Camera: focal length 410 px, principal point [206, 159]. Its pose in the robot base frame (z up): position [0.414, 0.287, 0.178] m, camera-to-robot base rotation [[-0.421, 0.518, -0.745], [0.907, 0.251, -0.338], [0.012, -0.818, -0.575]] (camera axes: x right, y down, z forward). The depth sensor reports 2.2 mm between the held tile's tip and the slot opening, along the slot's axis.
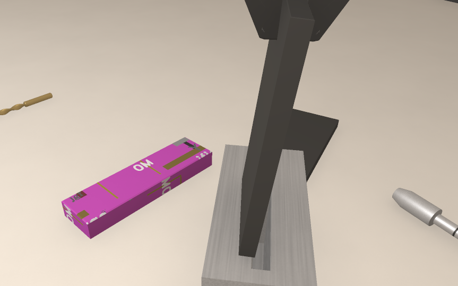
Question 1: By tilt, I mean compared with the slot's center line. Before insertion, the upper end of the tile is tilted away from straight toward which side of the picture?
Right

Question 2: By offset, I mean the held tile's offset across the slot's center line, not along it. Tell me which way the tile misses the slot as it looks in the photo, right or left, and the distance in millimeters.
Left, 7 millimeters

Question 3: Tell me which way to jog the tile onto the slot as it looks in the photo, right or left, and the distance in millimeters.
Right, 7 millimeters

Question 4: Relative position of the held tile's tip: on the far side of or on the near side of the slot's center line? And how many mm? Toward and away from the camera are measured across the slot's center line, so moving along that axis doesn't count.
far side, 3 mm

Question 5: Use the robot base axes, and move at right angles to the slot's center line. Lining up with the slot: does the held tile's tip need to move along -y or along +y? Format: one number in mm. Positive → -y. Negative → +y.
-7

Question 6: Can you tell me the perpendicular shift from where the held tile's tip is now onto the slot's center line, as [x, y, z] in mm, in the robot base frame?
[0.9, 7.3, 0.0]

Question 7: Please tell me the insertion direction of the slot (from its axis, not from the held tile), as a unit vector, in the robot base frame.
[0.00, 0.00, -1.00]

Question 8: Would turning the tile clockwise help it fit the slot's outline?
Yes.
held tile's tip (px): [247, 214]
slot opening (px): [262, 224]
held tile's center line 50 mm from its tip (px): [269, 112]
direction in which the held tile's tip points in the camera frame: [-0.10, 0.81, 0.58]
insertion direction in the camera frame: [-0.01, 0.82, 0.58]
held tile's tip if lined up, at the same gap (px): [263, 220]
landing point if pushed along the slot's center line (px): [247, 217]
